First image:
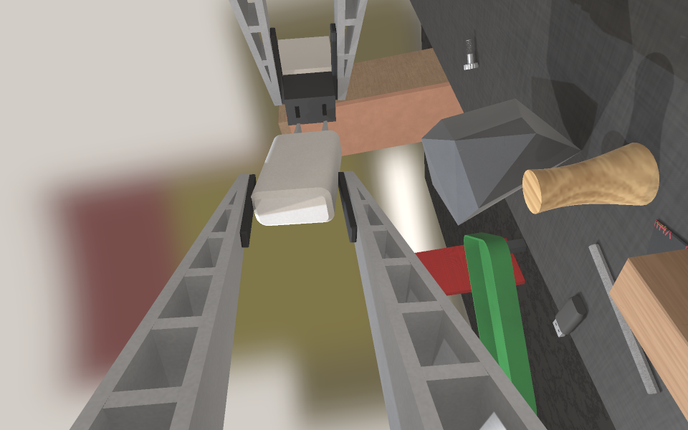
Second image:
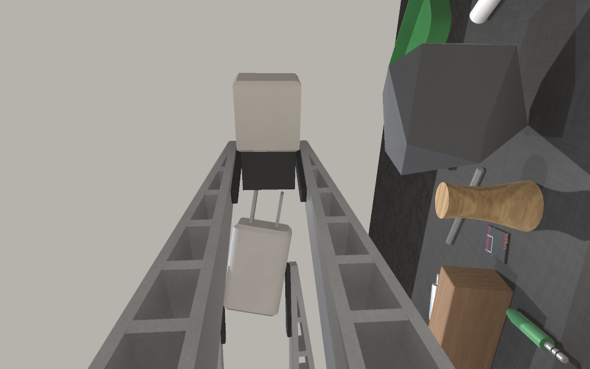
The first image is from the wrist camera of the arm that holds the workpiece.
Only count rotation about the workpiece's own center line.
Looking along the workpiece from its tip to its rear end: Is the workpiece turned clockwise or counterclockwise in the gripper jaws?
Clockwise
